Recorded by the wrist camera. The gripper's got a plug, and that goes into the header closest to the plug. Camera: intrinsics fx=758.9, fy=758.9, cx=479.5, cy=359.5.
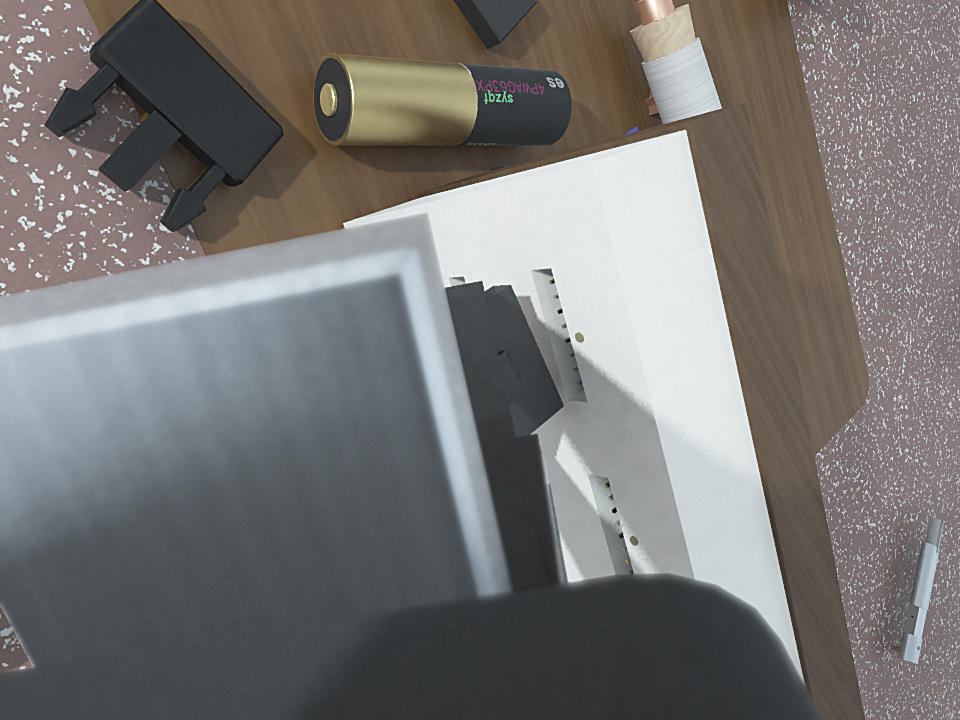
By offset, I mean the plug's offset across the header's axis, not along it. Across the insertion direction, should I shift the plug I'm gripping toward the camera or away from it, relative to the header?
I should shift it toward the camera.
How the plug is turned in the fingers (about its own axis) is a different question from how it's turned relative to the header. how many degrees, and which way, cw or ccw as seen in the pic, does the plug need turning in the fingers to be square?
8° cw
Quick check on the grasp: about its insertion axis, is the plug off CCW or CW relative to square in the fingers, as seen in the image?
CCW
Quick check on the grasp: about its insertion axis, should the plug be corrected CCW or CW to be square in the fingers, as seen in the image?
CW
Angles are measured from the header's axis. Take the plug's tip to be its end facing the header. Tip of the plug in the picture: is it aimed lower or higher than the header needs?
higher
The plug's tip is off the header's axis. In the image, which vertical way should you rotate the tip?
Down
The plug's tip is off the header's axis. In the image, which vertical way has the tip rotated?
Up
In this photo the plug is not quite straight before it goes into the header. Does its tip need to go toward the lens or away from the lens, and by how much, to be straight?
Away from the lens, 4°
